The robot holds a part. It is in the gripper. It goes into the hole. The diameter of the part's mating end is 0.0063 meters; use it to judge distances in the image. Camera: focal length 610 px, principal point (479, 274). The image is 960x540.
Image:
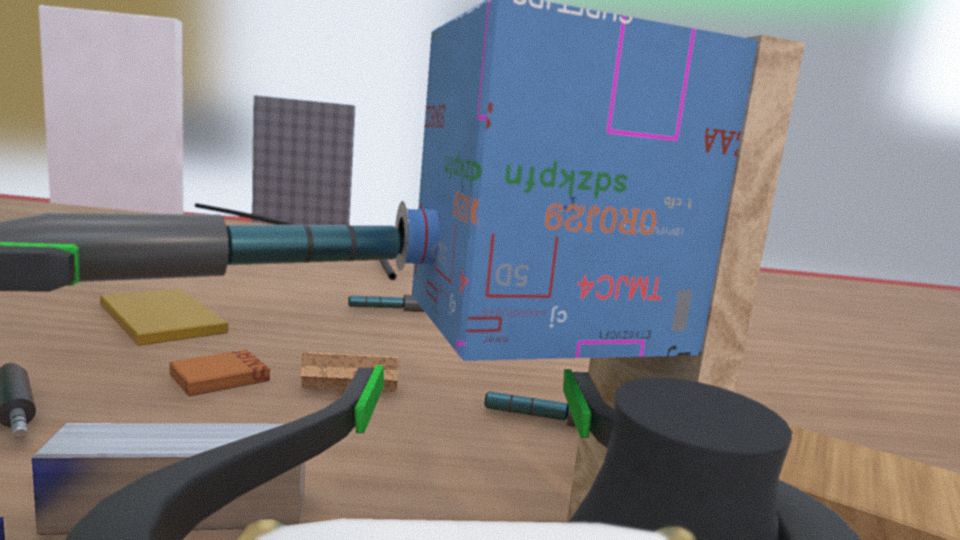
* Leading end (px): (396, 242)
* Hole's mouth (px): (401, 235)
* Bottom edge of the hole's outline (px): (400, 255)
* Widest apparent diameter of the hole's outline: 39 px
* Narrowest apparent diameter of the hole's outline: 8 px
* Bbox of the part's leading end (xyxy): [391, 230, 402, 254]
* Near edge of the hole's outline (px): (405, 235)
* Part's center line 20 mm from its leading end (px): (286, 244)
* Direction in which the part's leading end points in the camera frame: [0.83, -0.04, 0.56]
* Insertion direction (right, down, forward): [0.95, 0.02, 0.32]

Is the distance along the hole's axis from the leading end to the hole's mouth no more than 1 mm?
Yes
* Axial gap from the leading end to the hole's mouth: 0.7 mm
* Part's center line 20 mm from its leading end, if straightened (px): (281, 237)
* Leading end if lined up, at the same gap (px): (397, 235)
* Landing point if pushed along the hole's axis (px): (400, 242)

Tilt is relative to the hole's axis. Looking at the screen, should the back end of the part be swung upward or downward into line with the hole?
upward

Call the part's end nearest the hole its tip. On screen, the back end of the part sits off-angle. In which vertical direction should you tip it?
Up

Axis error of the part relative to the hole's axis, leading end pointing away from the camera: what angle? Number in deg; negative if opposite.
15

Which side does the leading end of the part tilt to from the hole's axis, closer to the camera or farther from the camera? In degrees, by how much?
15° farther
